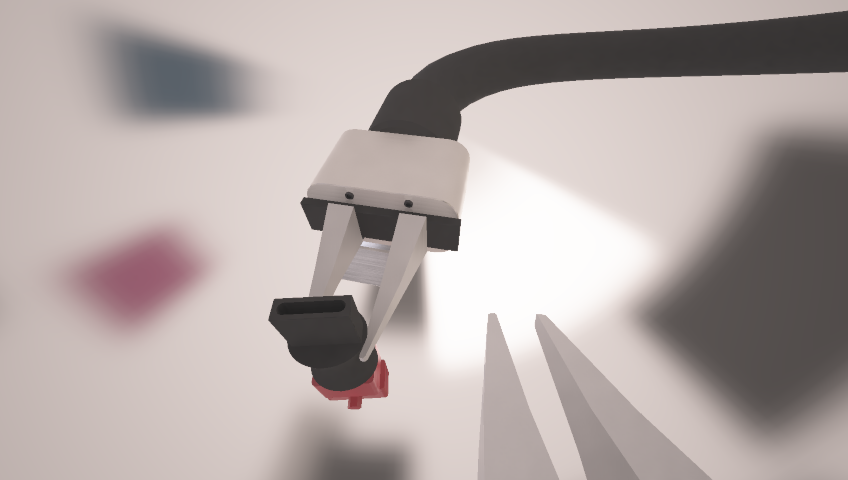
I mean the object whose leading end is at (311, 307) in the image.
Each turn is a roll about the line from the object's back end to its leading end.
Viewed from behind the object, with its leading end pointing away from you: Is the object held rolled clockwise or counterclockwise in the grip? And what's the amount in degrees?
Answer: 14° clockwise
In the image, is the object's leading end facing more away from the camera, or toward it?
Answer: toward
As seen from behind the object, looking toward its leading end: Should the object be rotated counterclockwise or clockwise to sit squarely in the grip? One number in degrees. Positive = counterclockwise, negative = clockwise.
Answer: +14
